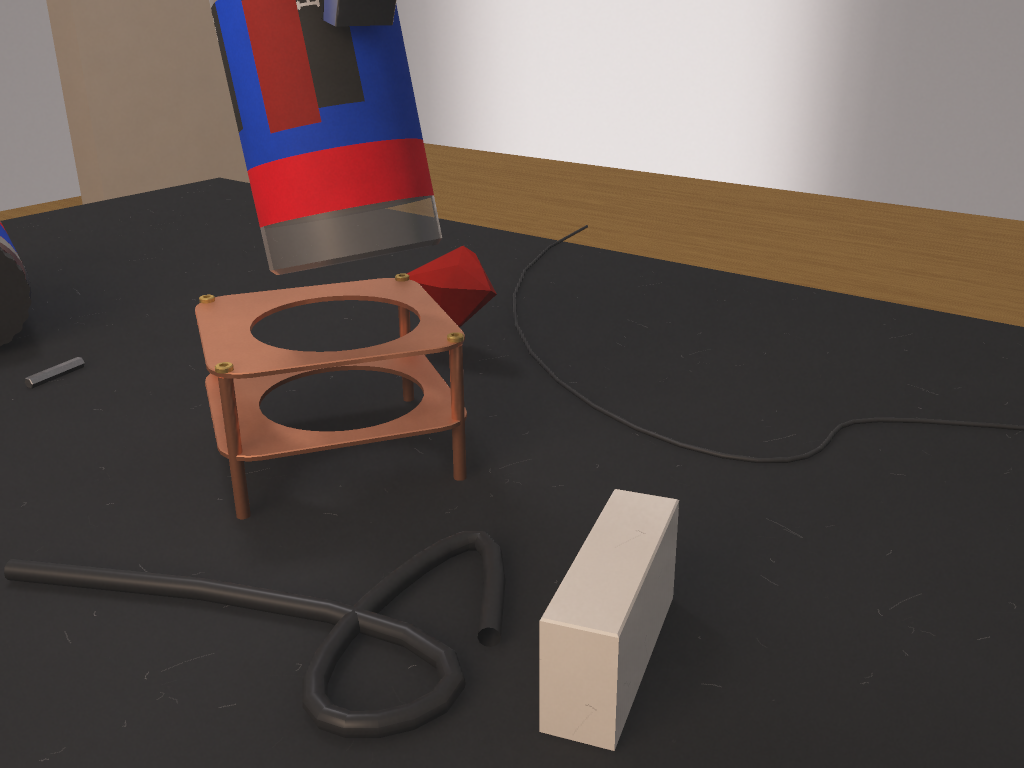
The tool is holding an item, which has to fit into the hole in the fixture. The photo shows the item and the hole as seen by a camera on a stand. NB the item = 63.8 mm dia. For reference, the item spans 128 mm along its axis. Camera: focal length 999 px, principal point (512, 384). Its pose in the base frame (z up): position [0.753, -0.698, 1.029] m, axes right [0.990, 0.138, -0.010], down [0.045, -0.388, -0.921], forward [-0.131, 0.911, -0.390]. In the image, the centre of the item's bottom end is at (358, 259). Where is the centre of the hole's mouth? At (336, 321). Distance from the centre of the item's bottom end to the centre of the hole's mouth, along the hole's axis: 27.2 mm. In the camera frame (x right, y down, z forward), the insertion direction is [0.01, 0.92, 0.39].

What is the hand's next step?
Swing the item's tail end 8° to the right and 15° nearer to the camera, pivoting on its leading end. Shift the item 9.9 mm to the left and 11.0 mm further from the camera. Then slide it straight in.

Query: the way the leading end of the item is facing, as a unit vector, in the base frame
[0.21, -0.21, -0.96]

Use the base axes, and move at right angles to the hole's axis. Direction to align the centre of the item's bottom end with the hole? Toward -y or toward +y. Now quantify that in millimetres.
+y, 7.4 mm

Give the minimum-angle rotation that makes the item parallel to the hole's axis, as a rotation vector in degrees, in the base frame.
[12, 12, 0]
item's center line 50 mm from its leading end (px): (329, 121)
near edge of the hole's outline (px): (337, 351)
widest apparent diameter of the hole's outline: 170 px
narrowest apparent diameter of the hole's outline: 55 px
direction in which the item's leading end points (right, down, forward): [0.18, 0.97, 0.16]
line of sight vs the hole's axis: 71°
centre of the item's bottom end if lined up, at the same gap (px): (330, 253)
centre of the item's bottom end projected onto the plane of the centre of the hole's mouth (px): (363, 329)
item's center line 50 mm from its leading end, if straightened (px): (348, 120)
